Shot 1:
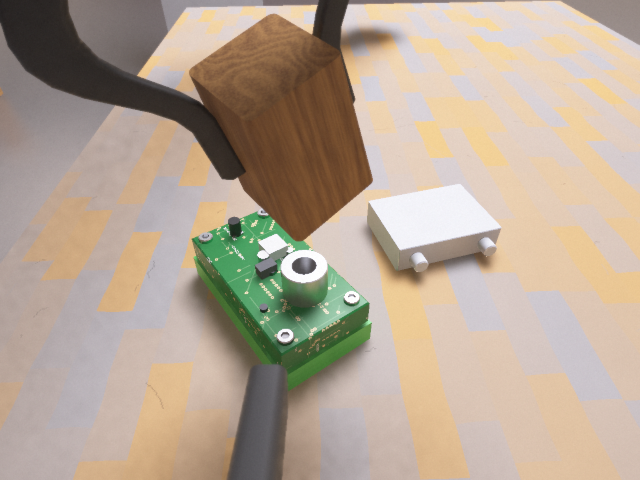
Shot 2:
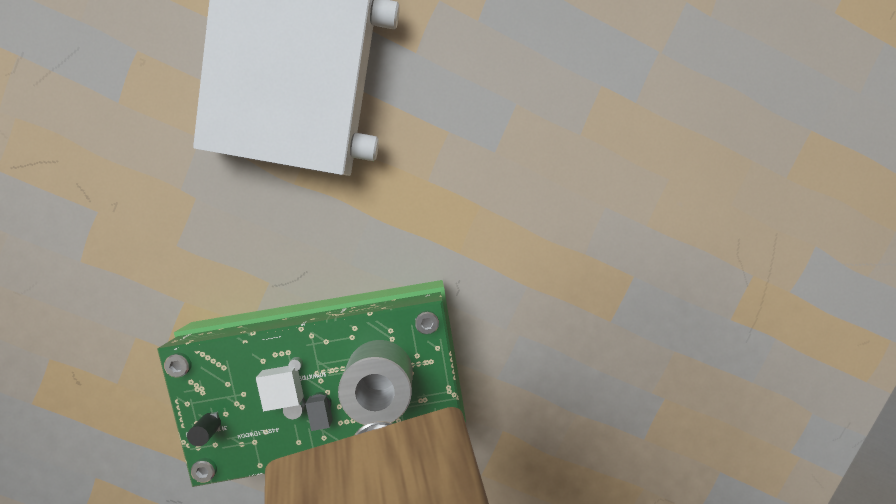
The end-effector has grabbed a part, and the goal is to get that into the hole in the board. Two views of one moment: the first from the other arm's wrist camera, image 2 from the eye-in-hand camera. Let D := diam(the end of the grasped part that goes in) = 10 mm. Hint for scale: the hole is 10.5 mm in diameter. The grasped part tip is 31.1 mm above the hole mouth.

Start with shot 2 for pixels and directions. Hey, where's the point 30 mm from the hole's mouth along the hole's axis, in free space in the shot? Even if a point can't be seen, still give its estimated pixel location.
(360, 453)

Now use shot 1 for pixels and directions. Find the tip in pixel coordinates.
(314, 207)

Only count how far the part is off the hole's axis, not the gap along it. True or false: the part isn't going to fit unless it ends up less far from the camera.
False

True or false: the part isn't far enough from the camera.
True

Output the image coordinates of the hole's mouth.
(304, 265)

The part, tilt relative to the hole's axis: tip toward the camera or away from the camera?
away

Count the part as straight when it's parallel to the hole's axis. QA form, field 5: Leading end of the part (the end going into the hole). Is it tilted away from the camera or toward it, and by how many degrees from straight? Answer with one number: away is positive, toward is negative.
18°

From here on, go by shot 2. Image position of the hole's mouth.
(374, 392)

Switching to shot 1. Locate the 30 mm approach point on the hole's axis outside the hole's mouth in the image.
(301, 207)

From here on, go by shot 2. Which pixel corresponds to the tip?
(376, 438)

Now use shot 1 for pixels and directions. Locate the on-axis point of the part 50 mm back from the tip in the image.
(275, 100)

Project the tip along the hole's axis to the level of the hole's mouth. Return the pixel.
(316, 267)

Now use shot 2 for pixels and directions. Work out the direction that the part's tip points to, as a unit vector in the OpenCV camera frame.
[-0.24, -0.42, 0.87]

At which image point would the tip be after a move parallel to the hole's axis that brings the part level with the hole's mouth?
(387, 378)

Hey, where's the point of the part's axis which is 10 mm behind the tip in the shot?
(382, 478)

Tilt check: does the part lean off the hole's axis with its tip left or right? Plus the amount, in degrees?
left, 15 degrees
